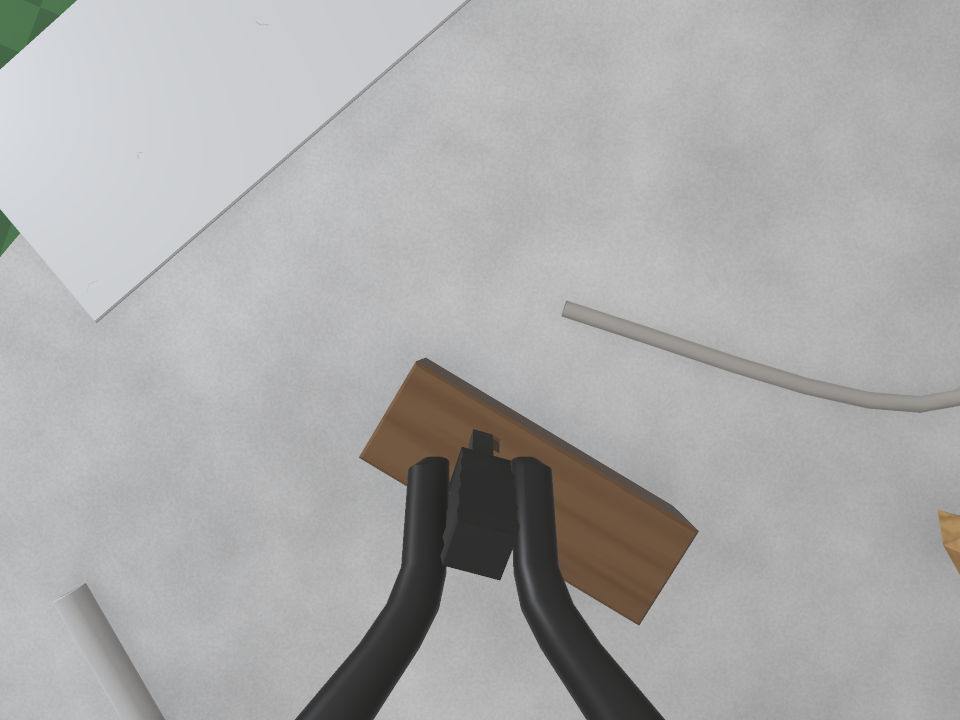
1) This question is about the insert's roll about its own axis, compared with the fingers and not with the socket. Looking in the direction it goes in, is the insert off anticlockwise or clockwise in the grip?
clockwise
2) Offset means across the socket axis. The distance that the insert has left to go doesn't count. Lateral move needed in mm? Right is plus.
3 mm
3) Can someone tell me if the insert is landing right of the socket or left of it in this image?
It's landing left of it.
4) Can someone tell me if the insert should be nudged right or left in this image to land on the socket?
It should be nudged right.
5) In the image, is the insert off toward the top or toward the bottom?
Top
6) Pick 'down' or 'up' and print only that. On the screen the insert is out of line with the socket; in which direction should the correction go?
down
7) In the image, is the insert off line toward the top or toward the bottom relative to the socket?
Toward the top
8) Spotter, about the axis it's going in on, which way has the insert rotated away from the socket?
Counterclockwise
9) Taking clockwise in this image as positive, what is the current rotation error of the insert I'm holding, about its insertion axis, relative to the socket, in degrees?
-13°
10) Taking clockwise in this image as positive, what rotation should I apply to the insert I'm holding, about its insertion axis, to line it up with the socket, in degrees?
+13°
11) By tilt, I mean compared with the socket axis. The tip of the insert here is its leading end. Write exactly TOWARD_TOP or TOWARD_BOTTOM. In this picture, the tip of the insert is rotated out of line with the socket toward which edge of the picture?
TOWARD_TOP
